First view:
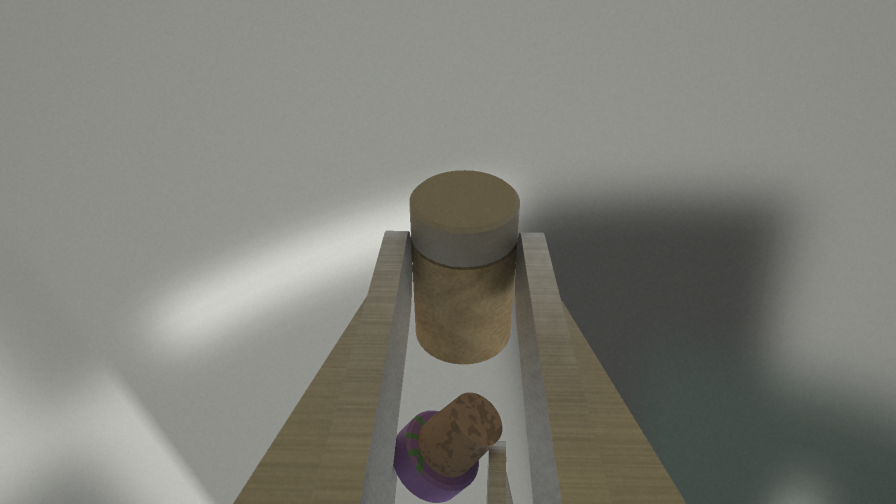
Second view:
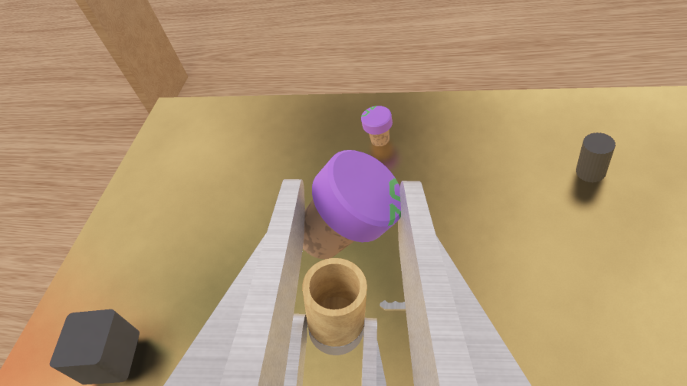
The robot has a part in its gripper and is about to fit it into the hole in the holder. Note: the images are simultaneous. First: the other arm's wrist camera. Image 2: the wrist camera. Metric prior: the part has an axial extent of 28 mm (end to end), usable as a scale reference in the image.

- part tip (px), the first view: [478, 418]
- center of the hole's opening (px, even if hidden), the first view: [463, 328]
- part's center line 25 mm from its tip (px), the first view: [431, 459]
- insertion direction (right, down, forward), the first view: [-0.01, -0.79, -0.62]
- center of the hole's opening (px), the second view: [334, 285]
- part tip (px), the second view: [317, 235]
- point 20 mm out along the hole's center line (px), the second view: [333, 256]
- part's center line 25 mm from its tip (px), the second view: [363, 190]
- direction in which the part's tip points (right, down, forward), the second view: [-0.52, 0.54, 0.66]
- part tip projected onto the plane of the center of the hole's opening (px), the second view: [321, 287]
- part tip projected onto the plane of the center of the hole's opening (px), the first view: [481, 331]
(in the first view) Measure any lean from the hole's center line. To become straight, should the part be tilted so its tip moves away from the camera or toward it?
It should be tilted so its tip moves away from the camera.
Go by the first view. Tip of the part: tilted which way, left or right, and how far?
32° to the right
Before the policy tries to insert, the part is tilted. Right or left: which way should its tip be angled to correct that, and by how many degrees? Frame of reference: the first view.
Left, 32 degrees
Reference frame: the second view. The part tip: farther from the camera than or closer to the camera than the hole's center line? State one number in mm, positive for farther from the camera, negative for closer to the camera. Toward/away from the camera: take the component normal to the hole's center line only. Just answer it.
-0.1
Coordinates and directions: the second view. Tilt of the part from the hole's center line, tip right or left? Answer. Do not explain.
left
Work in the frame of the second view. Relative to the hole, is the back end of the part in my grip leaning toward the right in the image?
Yes
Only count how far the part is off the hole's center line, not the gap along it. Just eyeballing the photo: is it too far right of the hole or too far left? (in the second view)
It's too far left.
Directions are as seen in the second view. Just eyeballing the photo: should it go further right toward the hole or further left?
It should go further right.
